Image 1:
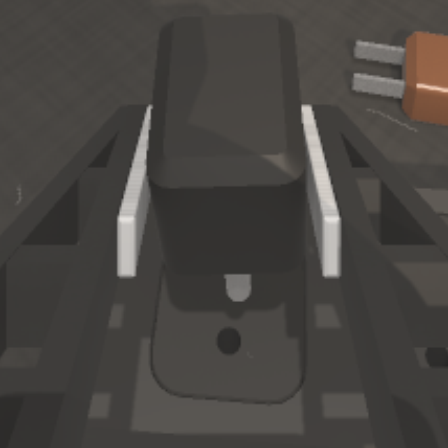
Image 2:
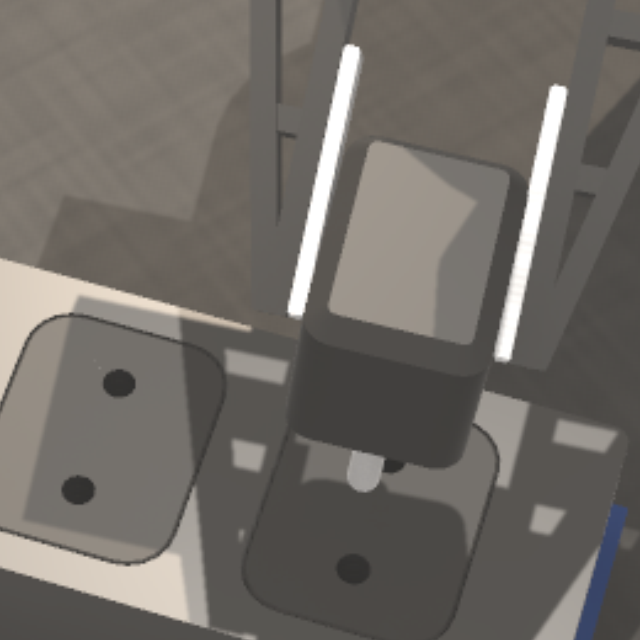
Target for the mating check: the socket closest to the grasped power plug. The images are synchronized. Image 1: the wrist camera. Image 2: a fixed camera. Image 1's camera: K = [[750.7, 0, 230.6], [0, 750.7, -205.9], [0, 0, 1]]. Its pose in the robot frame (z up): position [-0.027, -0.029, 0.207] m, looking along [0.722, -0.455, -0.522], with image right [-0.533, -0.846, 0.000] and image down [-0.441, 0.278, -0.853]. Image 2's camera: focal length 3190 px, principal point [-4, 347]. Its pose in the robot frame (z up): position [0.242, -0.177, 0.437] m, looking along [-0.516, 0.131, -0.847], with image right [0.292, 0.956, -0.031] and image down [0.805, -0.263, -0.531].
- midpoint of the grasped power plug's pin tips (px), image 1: [238, 236]
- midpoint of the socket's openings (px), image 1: [232, 289]
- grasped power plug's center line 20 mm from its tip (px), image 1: [233, 174]
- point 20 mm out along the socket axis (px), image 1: [232, 237]
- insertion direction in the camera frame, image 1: [0.00, 0.85, 0.52]
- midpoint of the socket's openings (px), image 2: [371, 513]
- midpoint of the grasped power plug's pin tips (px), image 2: [376, 420]
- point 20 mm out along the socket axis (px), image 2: [381, 442]
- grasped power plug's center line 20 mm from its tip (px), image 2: [394, 346]
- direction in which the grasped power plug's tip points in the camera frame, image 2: [-0.02, 0.51, 0.86]
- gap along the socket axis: 2.30 cm
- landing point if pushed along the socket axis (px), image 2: [365, 502]
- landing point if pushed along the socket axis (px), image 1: [237, 297]
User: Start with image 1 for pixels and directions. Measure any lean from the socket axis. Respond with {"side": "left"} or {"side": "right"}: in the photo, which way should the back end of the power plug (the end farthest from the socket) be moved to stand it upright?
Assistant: {"side": "right"}
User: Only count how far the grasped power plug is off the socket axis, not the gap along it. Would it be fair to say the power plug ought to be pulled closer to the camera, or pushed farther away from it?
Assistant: pushed
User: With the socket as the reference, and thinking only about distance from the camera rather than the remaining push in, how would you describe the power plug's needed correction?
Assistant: Further from the camera
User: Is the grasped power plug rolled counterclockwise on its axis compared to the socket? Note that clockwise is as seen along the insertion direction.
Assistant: yes
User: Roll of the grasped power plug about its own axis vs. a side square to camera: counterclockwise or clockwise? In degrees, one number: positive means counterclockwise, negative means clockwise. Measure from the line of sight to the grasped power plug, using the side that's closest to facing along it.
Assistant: -4
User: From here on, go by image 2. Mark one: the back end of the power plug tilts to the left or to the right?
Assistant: right
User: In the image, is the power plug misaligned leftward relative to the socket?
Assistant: Yes
